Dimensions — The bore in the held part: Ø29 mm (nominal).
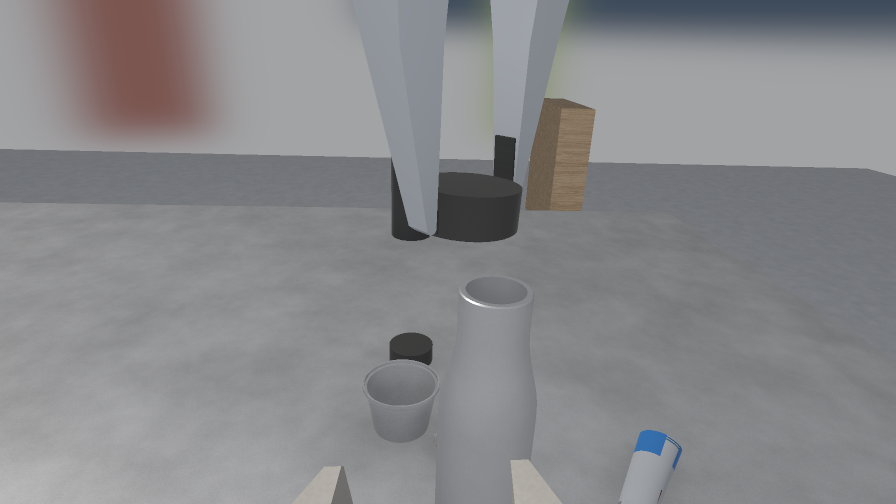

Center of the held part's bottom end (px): (465, 225)
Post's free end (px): (496, 289)
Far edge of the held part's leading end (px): (468, 211)
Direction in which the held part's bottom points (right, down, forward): [-0.07, 0.93, 0.35]
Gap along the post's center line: 29.7 mm
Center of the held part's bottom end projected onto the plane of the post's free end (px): (461, 310)
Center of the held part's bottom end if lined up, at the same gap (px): (502, 210)
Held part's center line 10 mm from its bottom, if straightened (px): (467, 193)
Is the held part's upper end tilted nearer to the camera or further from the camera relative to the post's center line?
Further
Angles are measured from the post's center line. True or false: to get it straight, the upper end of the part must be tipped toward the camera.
True
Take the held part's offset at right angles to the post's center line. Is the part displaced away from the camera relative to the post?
No
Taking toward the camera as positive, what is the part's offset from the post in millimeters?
17.6 mm
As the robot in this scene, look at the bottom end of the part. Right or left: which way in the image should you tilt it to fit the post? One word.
right
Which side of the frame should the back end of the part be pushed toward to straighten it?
Left
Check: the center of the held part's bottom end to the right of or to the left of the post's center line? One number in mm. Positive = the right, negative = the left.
-11.6
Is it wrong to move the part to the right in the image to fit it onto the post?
No
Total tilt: 2°
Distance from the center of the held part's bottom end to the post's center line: 21.0 mm
